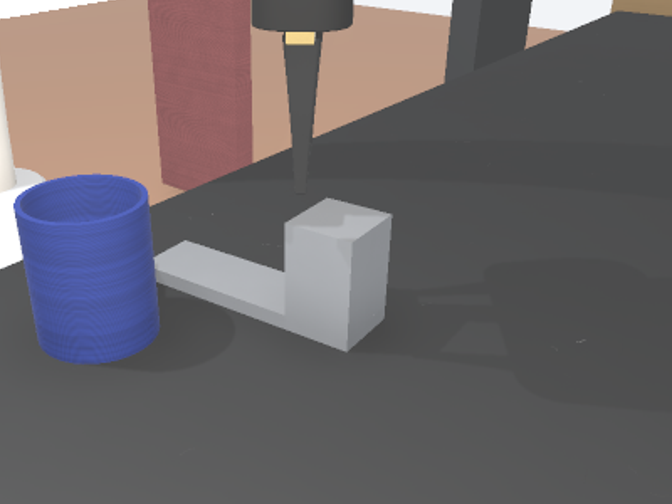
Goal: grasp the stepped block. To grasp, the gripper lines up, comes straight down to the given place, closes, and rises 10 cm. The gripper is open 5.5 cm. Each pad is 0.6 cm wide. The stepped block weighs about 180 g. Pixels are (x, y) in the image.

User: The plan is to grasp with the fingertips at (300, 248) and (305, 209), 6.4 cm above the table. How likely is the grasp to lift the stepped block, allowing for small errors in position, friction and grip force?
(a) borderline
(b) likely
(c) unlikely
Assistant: c
